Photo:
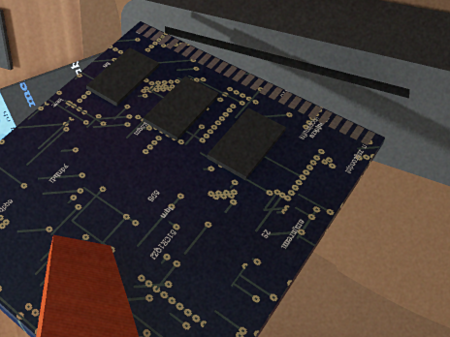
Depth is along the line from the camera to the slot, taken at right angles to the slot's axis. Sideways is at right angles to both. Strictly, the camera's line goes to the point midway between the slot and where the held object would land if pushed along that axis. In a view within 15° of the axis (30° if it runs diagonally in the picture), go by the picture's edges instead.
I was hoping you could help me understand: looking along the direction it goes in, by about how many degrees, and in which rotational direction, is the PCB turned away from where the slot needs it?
12.2° clockwise
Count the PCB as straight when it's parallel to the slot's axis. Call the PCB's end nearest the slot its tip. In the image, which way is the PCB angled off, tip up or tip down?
Tip up
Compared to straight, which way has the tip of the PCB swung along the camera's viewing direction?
Toward the camera
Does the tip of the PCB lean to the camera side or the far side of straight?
It leans to the camera side, by 8.7°.
